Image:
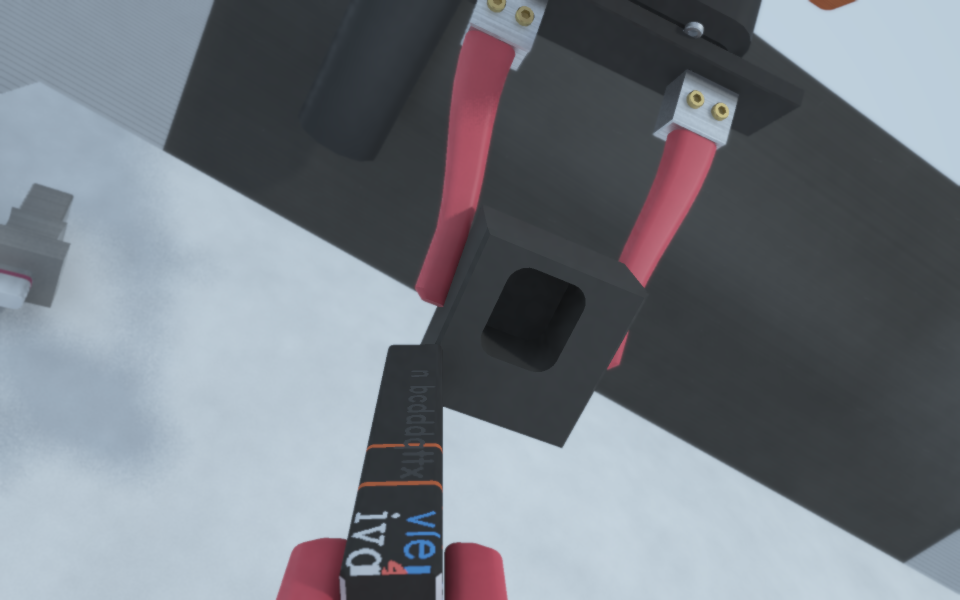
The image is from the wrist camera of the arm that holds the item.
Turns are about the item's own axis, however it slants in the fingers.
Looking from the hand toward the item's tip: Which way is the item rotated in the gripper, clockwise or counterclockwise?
counterclockwise
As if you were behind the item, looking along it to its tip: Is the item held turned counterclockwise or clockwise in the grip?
counterclockwise
